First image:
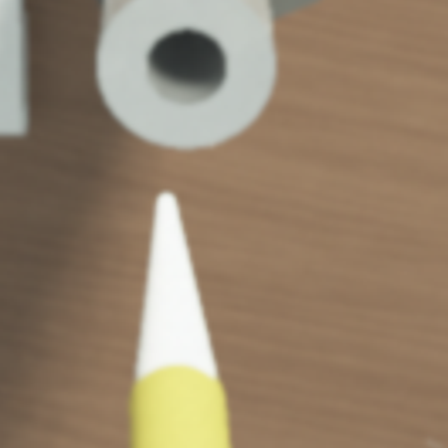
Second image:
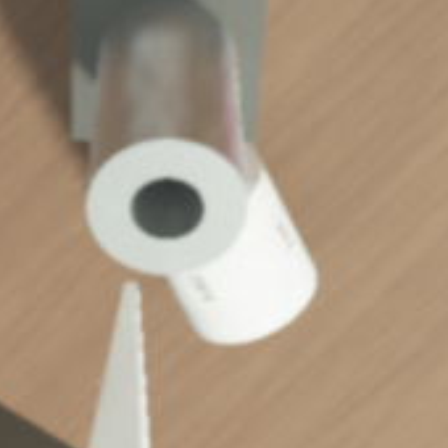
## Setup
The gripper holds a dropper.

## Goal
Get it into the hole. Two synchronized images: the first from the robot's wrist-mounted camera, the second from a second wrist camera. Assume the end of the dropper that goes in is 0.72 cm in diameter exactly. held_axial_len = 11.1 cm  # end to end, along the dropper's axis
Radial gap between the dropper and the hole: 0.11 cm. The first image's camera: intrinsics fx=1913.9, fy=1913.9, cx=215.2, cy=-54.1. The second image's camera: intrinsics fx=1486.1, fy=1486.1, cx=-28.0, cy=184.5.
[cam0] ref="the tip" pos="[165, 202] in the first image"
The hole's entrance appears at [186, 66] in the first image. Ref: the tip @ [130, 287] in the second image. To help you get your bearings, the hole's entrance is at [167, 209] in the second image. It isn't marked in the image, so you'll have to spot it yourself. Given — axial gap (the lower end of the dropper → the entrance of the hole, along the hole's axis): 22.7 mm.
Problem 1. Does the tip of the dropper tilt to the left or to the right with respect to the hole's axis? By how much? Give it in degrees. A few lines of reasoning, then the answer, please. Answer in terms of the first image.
Tip at [165, 202]
30 mm back along its center line: [174, 360]
If it were straight, that would be at [162, 356]
The difference has a component of 11.9 px to the right
At about 11.39 px/mm, that's 11.9 / 11.39 = 1.0 mm
Its tail end leans asin(1.0 / 30) = 2° that way, so its tip points to the left
So: 2 deg left
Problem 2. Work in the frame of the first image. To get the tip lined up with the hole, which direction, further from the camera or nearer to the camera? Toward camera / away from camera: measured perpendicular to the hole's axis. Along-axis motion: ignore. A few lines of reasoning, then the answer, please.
The first image: tip at [165, 202], hole at [186, 66]
The second image: tip at [130, 287], hole at [167, 209]
Let g be the gap along the axis, d the offset away from the first image's camera, and s the offset to the right in the first image
s ≈ -2.1 mm
In the first image it looks 13.8 mm out along the axis: 0.38 g + 0.92 d + 0.01 s = 13.8
In the second image it looks 8.6 mm out along the axis: 0.54 g - 0.38 d + 0.75 s = 8.6
Solving: g = 22.8 mm, d = 5.6 mm
So: nearer
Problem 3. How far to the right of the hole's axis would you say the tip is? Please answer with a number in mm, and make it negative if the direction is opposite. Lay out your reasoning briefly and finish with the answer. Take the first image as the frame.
Tip at [165, 202], hole at [186, 66]
Gap along the axis ≈ 22.7 mm
Pushed straight in, it lands at [167, 112]
Its miss has a component of 18.3 px to the left
Scale that way ≈ 8.83 px/mm
Offset = 18.3 / 8.83 = 2.1 mm
So: -2.1
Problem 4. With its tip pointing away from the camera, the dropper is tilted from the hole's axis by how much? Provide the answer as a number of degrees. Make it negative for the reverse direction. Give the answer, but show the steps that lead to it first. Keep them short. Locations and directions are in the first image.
If it were straight, the dropper would be seen about 27° from end-on
It's seen about 27° from end-on
Its tail end leans 27 - 27 = 0°
So: 0
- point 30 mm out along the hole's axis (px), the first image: [186, 184]
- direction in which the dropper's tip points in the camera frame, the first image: [-0.05, -0.34, 0.94]
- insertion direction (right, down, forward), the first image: [-0.02, -0.33, 0.95]
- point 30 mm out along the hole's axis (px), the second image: [168, 360]
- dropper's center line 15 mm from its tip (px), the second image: [124, 376]
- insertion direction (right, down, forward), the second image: [0.11, -0.53, 0.84]
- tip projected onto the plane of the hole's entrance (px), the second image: [134, 179]
